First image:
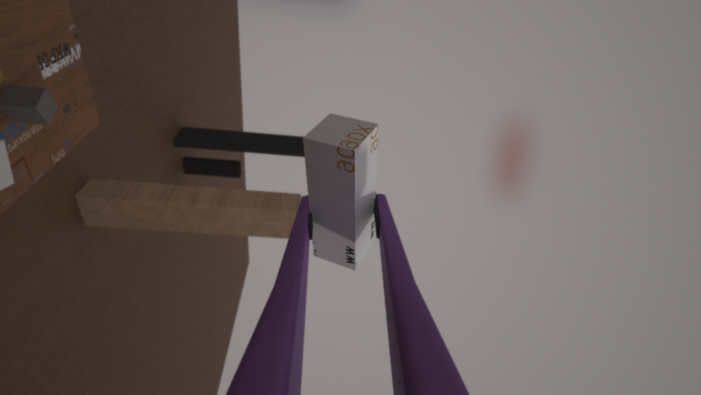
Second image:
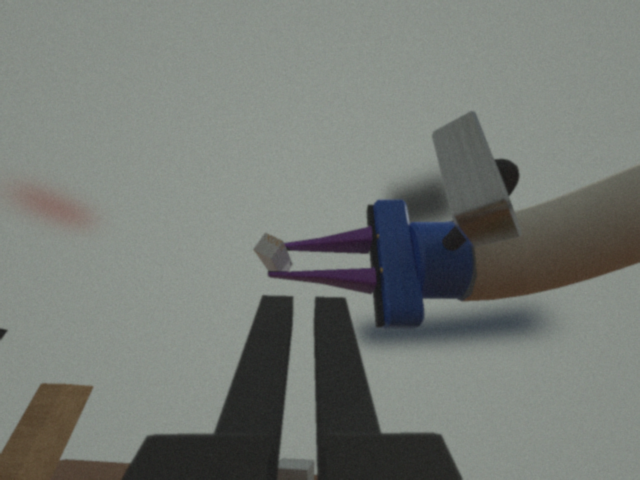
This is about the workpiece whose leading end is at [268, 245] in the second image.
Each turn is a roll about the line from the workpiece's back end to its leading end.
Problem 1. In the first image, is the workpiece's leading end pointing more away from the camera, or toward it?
toward
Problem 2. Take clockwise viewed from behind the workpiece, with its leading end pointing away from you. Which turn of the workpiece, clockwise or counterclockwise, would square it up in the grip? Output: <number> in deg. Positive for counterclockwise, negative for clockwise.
-27
